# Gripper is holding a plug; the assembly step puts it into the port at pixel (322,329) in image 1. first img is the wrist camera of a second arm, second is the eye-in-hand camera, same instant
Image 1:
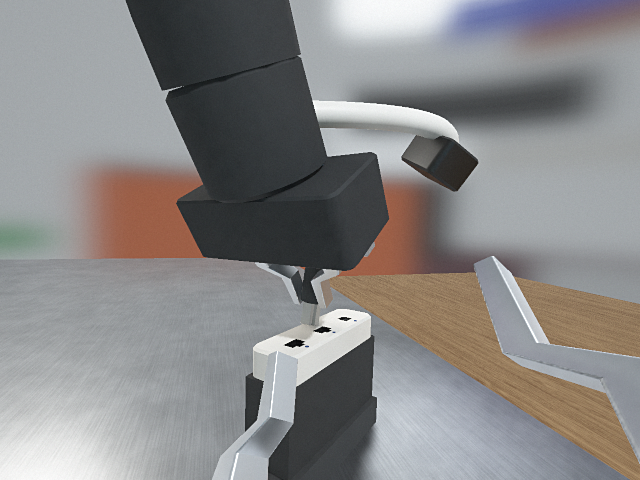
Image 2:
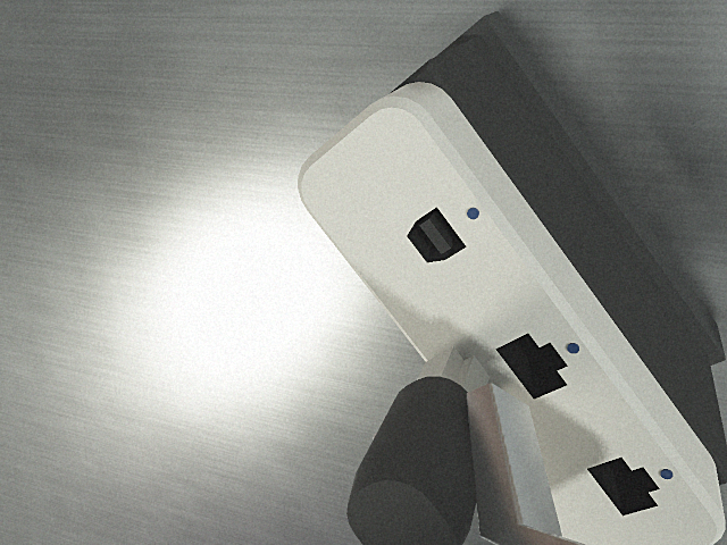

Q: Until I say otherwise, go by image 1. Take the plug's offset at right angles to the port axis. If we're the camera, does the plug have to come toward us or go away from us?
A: toward us
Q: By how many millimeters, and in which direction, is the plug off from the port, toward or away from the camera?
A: 11 mm away from the camera
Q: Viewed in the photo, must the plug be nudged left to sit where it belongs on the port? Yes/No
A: No
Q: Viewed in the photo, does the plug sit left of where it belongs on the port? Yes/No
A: Yes
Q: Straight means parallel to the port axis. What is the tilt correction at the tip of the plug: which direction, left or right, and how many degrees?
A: Right, 7°
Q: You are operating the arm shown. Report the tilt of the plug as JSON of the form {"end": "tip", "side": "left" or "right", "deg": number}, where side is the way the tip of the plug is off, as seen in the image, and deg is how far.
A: {"end": "tip", "side": "left", "deg": 7}
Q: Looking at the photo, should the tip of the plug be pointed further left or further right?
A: It should be pointed further right.
